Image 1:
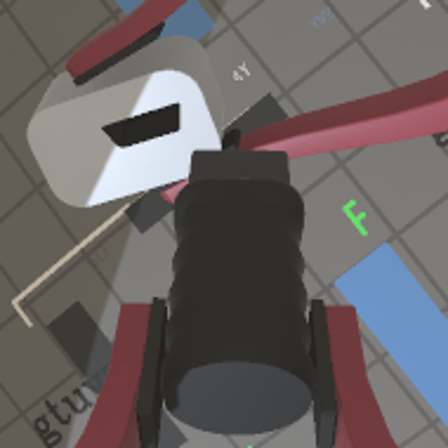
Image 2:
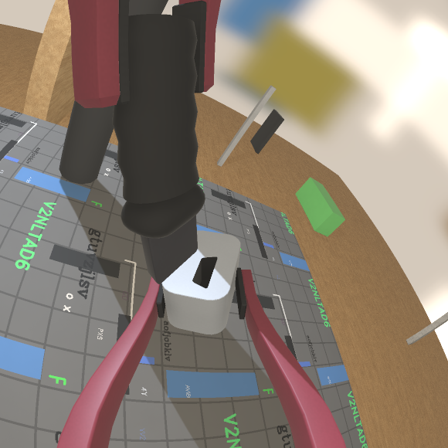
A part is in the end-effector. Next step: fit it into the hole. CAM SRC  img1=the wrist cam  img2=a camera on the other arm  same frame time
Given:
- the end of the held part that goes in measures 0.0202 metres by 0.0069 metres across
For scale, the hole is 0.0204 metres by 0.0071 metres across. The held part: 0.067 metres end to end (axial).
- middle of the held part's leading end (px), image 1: [239, 163]
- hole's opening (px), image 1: [144, 127]
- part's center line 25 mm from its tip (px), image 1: [238, 231]
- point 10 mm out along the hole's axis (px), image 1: [139, 146]
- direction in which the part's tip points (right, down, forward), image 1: [-0.06, -0.53, 0.84]
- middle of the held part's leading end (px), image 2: [171, 262]
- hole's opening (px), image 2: [204, 270]
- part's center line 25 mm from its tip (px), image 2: [162, 190]
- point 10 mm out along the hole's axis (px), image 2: [204, 252]
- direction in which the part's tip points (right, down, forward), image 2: [-0.01, 0.83, 0.56]
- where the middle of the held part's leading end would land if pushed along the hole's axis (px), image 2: [176, 307]
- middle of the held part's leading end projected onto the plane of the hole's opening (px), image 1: [241, 118]
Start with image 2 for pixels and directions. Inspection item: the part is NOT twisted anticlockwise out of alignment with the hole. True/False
True
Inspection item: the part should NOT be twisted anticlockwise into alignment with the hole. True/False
False
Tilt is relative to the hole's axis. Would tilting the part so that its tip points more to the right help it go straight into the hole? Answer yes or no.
no
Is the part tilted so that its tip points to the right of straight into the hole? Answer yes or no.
yes
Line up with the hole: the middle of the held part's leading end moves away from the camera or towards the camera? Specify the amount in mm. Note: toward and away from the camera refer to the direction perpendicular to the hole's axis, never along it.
19.9 mm away
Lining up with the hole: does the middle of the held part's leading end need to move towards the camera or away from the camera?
away
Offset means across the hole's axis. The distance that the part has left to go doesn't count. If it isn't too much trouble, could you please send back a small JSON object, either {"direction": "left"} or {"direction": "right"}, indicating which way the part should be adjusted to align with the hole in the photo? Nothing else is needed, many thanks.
{"direction": "right"}
